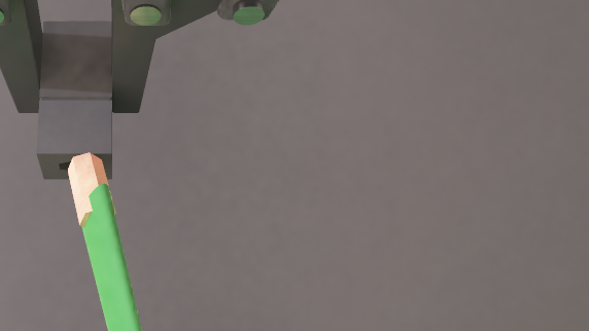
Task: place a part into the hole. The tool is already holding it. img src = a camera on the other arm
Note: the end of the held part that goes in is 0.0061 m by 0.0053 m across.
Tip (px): x=84, y=163
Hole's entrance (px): x=76, y=167
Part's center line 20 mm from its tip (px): x=108, y=261
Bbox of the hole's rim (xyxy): [59, 161, 92, 172]
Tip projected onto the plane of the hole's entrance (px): x=84, y=156
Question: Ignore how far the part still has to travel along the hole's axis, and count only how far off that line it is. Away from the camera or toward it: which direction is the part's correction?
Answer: Away from the camera.
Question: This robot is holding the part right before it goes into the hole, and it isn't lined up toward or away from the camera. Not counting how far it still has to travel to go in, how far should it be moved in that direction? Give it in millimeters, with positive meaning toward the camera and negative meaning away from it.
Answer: -6 mm
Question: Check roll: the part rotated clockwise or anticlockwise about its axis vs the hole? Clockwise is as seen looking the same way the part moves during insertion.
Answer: Clockwise
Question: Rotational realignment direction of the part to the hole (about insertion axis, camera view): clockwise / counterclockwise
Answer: counterclockwise
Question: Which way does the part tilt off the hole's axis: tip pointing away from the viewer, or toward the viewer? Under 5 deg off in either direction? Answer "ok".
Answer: Away
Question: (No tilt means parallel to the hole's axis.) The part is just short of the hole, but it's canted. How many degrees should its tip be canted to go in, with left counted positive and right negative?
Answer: -11°
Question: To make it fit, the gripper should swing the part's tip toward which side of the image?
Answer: Right
